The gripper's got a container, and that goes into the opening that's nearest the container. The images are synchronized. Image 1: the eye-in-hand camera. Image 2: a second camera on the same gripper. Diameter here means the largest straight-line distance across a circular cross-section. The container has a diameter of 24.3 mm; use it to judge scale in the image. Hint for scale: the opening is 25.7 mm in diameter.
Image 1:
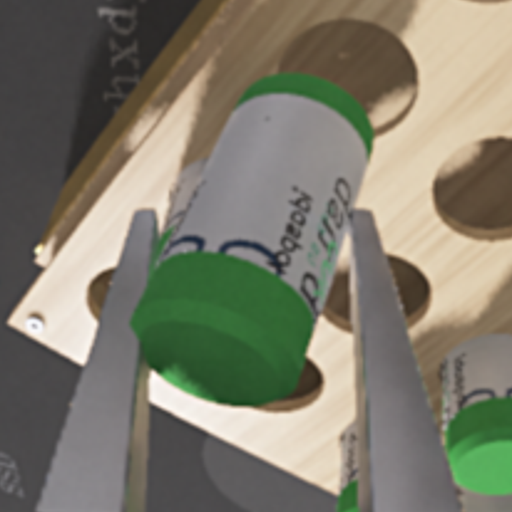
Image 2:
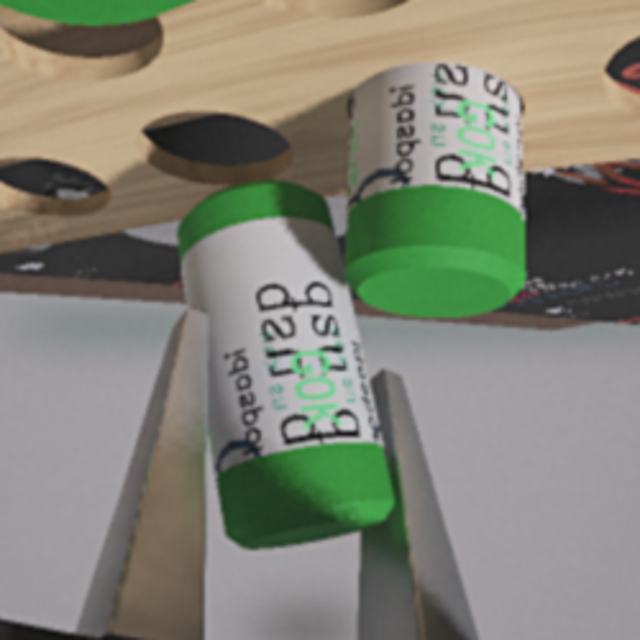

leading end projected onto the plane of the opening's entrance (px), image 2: (256, 155)
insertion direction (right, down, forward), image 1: [0.10, -0.63, 0.77]
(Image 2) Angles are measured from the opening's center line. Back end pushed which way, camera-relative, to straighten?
Away from the camera.
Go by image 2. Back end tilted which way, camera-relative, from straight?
Toward the camera.
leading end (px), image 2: (251, 213)
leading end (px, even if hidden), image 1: (307, 122)
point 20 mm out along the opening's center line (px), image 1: (344, 144)
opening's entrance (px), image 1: (347, 83)
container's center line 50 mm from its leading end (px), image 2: (311, 527)
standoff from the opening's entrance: 10.3 mm
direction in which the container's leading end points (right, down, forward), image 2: [-0.19, -0.93, 0.30]
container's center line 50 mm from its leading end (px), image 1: (210, 360)
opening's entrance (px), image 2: (214, 151)
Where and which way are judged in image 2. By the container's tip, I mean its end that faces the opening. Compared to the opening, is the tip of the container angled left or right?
Left.
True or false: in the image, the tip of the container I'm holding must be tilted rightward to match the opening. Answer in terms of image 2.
True
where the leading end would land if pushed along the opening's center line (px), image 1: (311, 92)
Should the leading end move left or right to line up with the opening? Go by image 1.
right
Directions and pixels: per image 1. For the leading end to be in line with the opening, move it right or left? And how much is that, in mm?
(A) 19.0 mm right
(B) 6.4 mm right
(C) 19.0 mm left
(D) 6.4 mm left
B
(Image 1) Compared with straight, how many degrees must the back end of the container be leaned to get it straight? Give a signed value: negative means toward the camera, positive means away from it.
-10°
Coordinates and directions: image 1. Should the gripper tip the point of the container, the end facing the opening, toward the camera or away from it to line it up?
Away from it
